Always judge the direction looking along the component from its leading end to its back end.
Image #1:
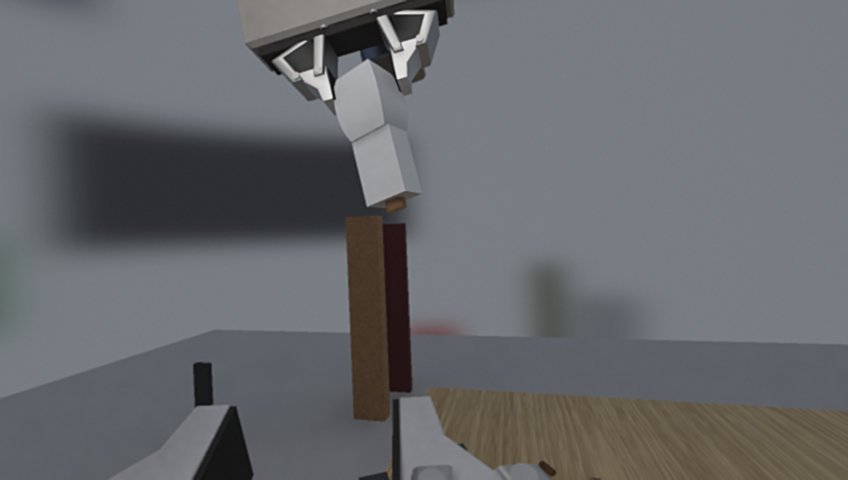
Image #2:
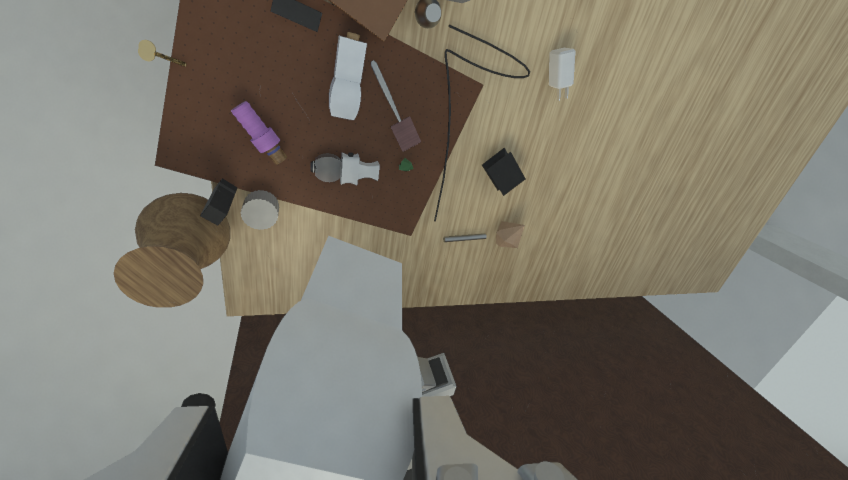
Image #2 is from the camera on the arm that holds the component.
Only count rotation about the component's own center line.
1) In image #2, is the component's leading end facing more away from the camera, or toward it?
away

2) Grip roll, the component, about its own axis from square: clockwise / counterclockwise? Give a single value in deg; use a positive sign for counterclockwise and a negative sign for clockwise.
24

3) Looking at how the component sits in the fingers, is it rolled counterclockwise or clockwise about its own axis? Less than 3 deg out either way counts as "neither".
counterclockwise
